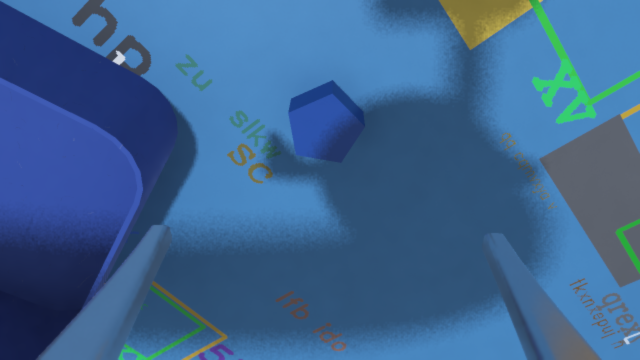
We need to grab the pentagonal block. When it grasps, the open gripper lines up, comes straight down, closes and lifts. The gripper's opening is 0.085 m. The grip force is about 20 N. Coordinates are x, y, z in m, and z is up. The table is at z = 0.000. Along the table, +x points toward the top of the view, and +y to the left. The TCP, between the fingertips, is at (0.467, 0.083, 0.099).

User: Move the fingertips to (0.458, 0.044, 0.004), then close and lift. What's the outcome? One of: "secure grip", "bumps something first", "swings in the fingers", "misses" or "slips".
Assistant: bumps something first

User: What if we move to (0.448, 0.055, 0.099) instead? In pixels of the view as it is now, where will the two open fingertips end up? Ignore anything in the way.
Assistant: (276, 283) and (568, 291)

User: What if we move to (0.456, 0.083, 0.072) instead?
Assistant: (198, 207) and (453, 213)
